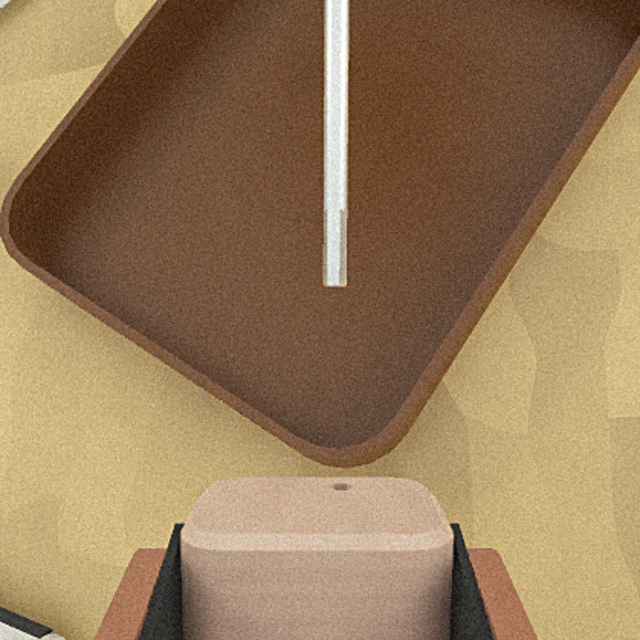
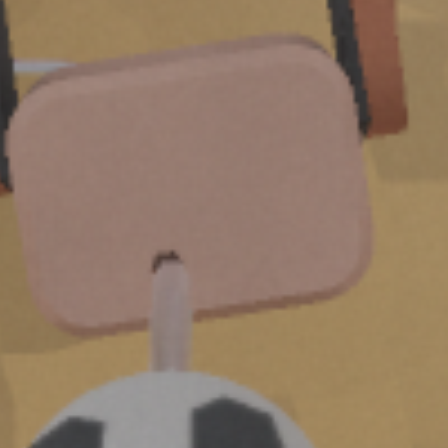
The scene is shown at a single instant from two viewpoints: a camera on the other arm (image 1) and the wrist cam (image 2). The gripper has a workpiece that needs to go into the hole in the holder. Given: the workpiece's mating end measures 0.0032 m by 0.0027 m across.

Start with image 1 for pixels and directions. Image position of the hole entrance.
[341, 486]
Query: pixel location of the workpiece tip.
[334, 286]
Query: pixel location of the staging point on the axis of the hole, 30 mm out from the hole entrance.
[343, 280]
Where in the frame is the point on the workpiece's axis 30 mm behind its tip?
[336, 54]
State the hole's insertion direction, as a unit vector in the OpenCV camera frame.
[-0.01, 0.99, 0.12]
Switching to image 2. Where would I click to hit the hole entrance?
[167, 267]
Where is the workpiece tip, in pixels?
[171, 277]
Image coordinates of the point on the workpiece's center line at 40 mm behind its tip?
[171, 422]
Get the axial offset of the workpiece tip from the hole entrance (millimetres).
29.3 mm
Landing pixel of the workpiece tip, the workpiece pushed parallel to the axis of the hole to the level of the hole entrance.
[172, 215]
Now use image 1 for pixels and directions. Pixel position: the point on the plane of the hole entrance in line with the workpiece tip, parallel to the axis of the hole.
[333, 497]
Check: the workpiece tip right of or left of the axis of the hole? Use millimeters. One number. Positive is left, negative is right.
+1.2
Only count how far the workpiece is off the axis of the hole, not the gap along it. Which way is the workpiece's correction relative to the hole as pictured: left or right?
Right
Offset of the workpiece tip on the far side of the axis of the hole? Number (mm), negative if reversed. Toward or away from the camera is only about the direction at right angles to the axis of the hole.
-5.0
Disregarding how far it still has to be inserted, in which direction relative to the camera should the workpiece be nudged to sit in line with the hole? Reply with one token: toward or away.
away
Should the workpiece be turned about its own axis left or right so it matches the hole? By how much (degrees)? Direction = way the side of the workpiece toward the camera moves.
Hard to tell from this view: probably between 1° left and 30° right. A closer look or another angle would help.
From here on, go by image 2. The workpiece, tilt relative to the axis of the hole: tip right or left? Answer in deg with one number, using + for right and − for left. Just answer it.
0
